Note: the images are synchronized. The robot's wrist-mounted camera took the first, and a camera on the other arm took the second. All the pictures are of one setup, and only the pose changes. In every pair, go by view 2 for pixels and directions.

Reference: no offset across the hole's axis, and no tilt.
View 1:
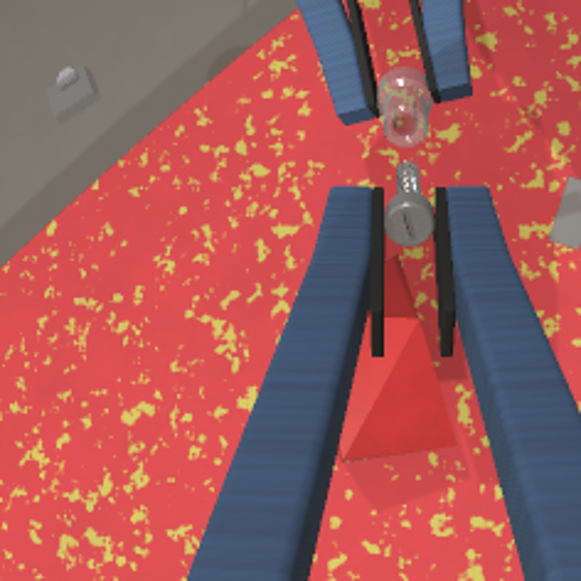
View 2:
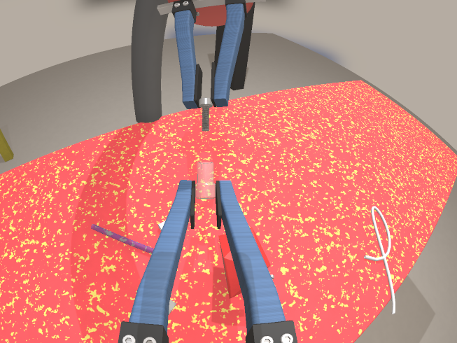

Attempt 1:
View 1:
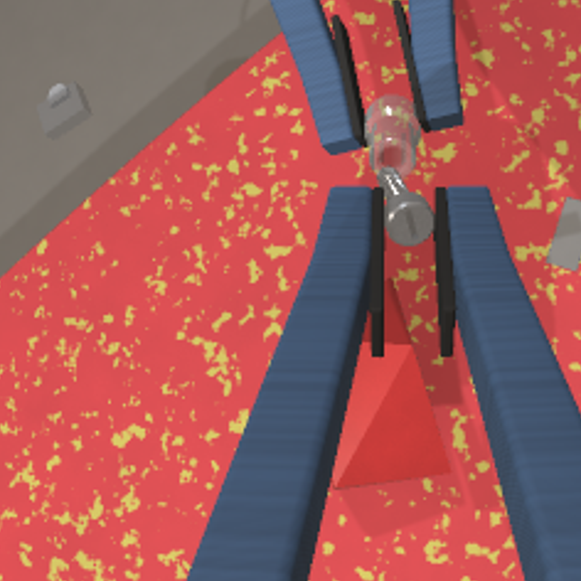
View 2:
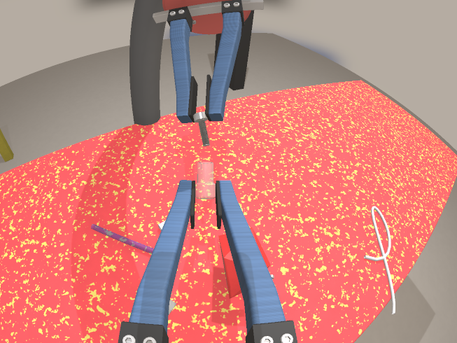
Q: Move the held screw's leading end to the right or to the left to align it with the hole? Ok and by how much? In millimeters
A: 1 mm left
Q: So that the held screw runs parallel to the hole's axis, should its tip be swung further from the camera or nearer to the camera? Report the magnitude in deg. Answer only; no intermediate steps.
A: 0°
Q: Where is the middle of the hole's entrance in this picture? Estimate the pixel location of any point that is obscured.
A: (205,162)

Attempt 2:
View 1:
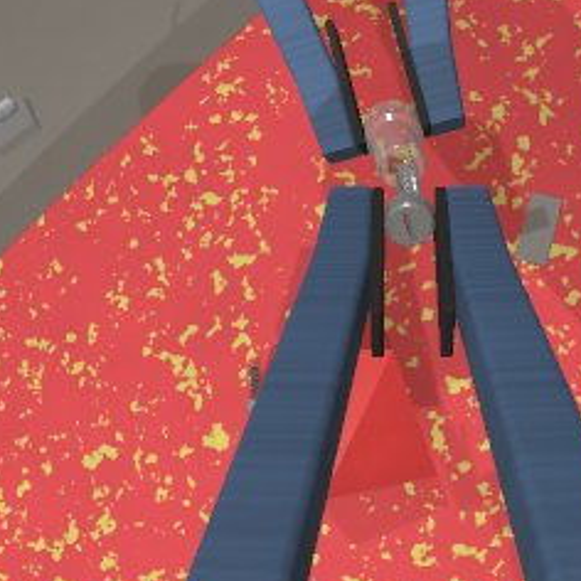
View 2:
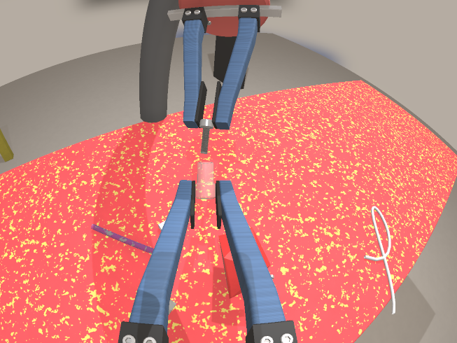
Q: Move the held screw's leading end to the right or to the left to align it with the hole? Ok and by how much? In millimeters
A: 1 mm right
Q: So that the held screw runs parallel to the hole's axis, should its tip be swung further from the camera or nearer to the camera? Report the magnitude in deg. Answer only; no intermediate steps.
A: 1° nearer
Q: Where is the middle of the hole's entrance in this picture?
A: (205,162)

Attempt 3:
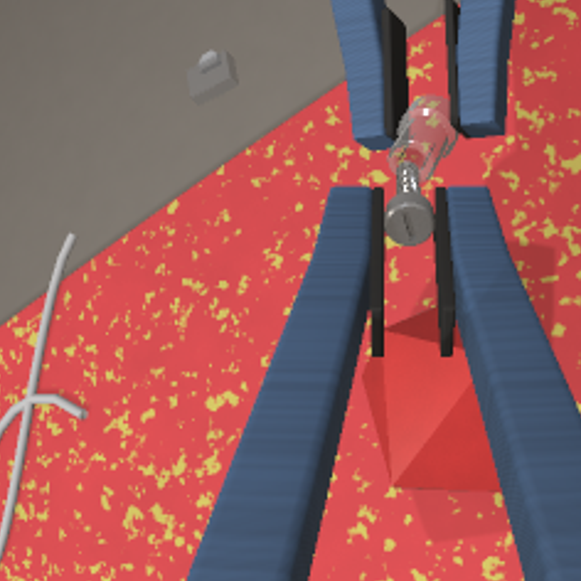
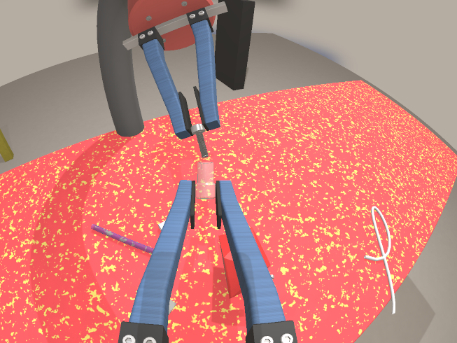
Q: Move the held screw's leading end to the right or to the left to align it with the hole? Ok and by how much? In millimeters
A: 0 mm
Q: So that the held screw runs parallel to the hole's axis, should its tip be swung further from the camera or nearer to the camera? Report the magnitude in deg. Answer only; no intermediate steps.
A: 4° further
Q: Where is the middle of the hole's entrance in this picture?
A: (205,162)

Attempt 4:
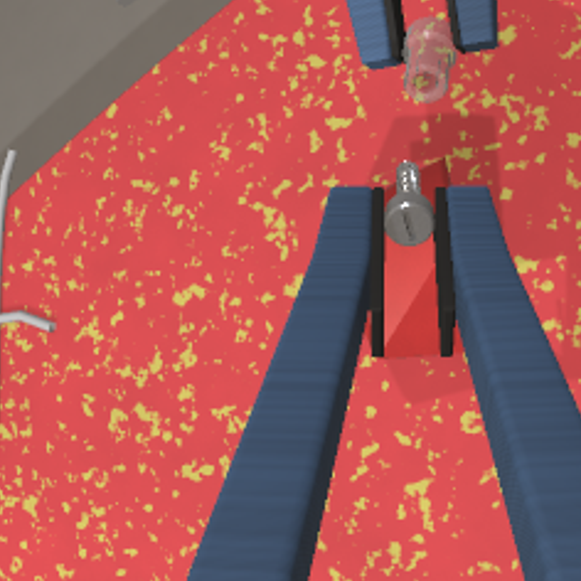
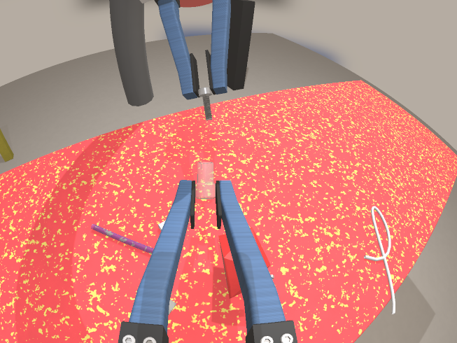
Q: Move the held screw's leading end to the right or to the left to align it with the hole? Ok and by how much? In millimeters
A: 2 mm left
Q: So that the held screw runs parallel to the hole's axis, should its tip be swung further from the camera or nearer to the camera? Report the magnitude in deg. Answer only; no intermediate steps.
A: 8° nearer
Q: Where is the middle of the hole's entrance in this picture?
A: (205,162)

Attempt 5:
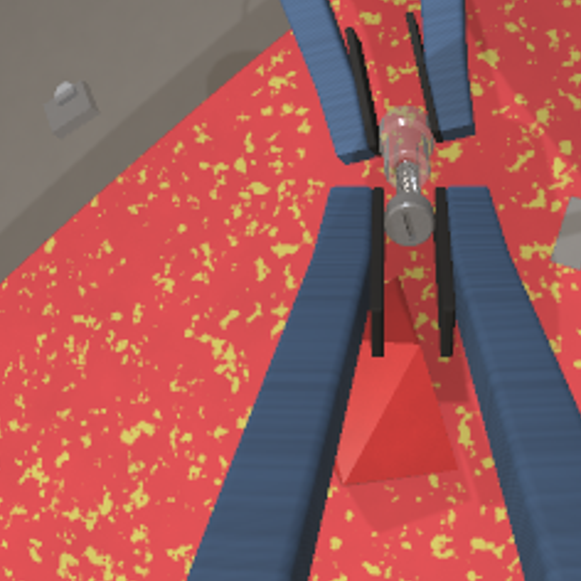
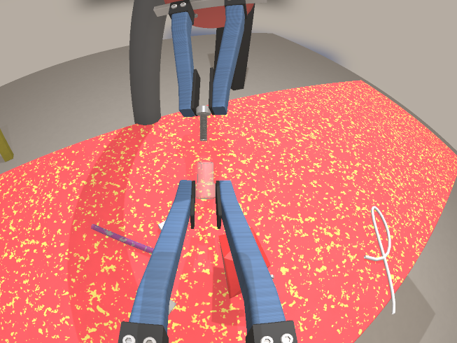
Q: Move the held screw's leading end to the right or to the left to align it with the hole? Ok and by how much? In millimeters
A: 1 mm right
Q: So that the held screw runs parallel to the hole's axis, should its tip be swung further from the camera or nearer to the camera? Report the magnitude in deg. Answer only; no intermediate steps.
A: 0°
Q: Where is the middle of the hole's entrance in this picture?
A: (205,162)
